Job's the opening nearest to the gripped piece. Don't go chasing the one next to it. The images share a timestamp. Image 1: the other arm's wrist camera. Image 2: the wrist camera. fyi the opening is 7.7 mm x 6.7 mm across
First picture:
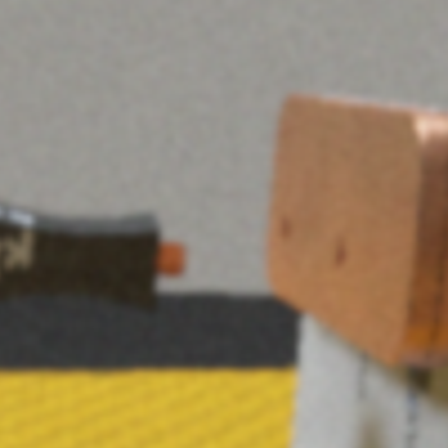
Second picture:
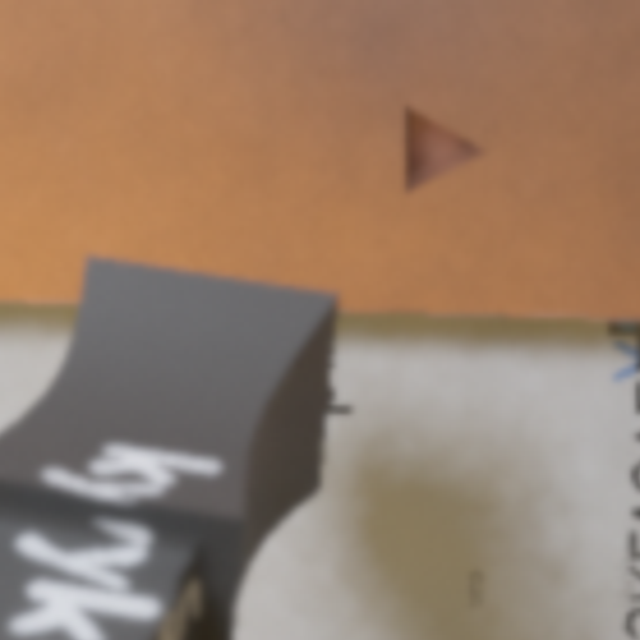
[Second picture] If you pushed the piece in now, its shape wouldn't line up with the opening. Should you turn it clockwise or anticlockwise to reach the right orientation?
Turn it anticlockwise.
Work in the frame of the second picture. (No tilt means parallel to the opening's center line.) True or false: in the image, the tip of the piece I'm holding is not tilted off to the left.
True
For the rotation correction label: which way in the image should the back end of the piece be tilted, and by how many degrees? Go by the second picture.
Right, 4°
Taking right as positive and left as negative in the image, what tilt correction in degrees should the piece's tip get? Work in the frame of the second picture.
-4°
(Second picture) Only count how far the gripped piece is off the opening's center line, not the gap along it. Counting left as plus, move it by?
-11.5 mm
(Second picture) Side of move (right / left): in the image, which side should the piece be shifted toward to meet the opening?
Right
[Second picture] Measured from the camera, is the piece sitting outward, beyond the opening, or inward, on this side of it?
Outward
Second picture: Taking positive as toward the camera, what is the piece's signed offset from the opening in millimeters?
-8.4 mm
